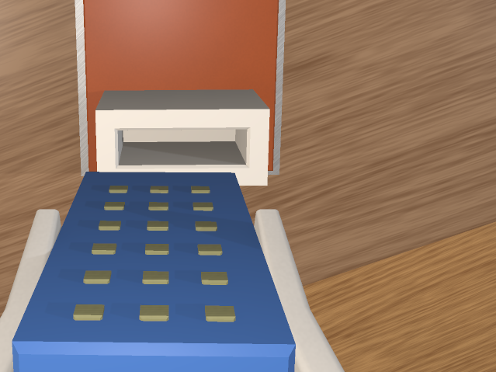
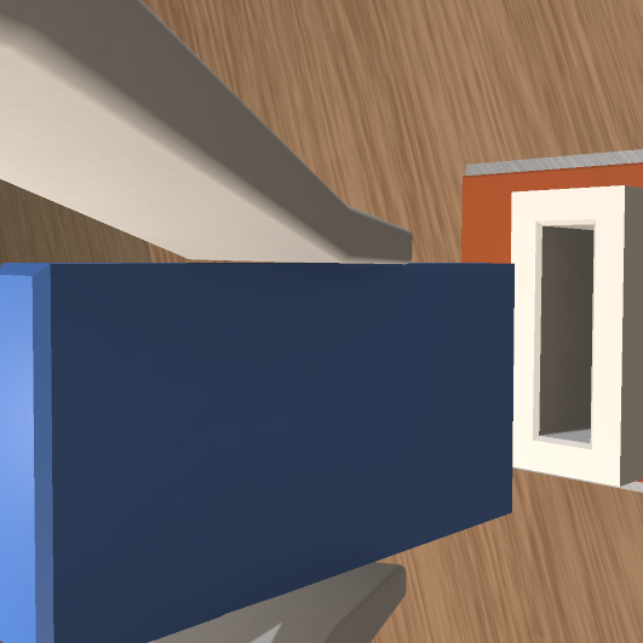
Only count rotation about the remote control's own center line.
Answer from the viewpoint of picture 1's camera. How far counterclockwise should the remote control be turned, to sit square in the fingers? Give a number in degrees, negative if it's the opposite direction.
0

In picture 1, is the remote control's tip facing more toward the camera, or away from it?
away
